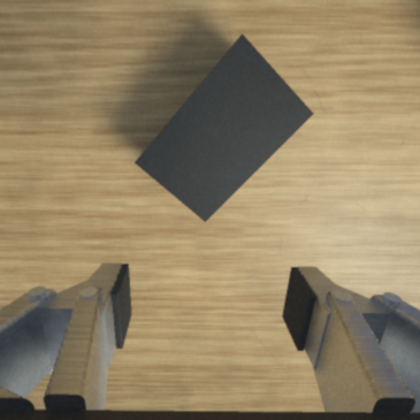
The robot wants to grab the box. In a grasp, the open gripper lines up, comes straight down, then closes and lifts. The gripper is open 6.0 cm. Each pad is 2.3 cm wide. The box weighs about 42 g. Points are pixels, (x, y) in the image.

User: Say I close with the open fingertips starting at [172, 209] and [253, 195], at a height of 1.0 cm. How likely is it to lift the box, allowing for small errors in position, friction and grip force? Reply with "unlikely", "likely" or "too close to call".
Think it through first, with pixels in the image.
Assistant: Way in: clear.
The fingers overlap it by 2.0 cm from their tips.
They meet a corner or a slope.
That's too steep for friction to hold.
Answer: unlikely
